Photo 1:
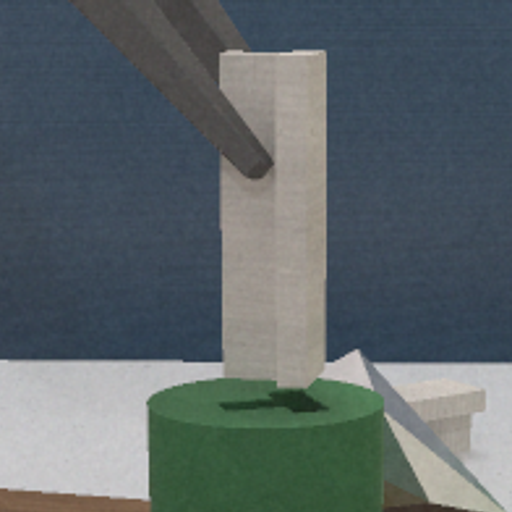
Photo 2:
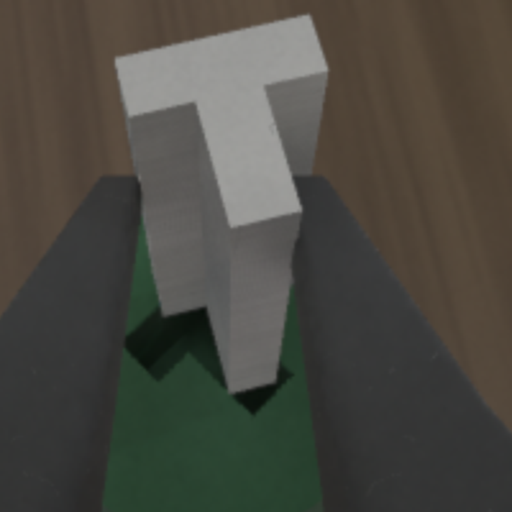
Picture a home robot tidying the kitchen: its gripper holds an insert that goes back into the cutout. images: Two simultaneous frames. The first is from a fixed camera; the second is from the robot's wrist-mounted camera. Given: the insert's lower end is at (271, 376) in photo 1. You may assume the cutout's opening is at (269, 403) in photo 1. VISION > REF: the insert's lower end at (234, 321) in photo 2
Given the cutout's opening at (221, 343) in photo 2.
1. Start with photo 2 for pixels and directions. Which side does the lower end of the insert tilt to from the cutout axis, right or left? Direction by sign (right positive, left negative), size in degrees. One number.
1
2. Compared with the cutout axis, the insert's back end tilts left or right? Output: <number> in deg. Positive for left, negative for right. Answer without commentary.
1
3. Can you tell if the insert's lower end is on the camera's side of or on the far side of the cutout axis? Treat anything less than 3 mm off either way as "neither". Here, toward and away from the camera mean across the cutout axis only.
neither
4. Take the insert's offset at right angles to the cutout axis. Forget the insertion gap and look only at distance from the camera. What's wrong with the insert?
Too far from the camera.
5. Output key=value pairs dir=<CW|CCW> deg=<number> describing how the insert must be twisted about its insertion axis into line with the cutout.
dir=CCW deg=30
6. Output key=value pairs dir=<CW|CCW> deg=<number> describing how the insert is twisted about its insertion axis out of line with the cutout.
dir=CW deg=30
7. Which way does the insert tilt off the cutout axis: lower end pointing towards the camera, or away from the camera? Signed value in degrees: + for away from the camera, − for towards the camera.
0
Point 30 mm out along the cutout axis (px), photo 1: (268, 278)
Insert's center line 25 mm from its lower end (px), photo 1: (270, 271)
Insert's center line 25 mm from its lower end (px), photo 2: (235, 272)
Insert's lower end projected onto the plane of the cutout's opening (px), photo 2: (234, 333)
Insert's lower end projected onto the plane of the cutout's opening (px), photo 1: (271, 405)
